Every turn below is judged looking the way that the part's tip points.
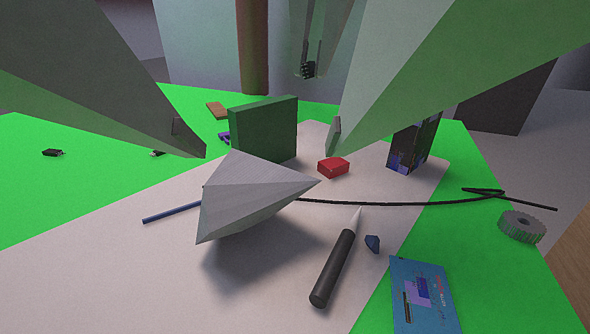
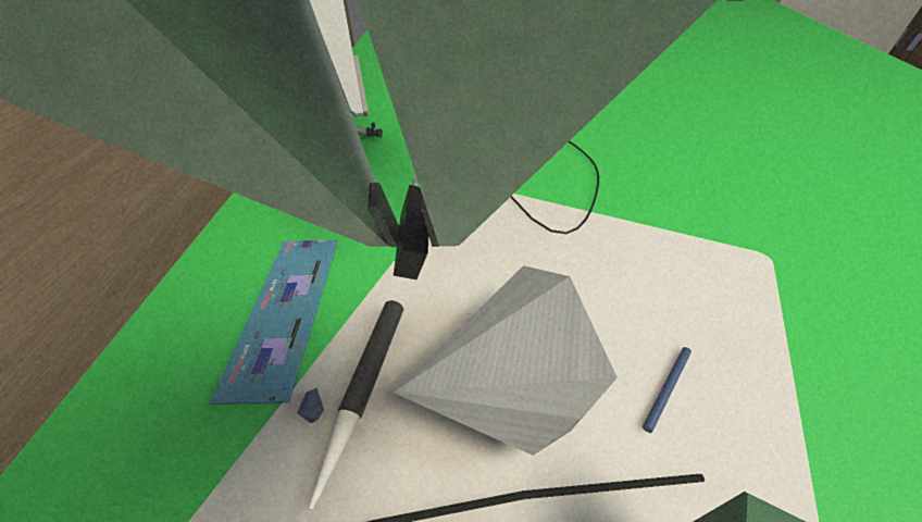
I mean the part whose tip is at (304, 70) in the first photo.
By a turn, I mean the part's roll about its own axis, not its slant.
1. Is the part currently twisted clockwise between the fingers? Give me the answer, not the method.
Yes
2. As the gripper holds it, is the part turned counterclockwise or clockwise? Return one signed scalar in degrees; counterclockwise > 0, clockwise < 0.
-19
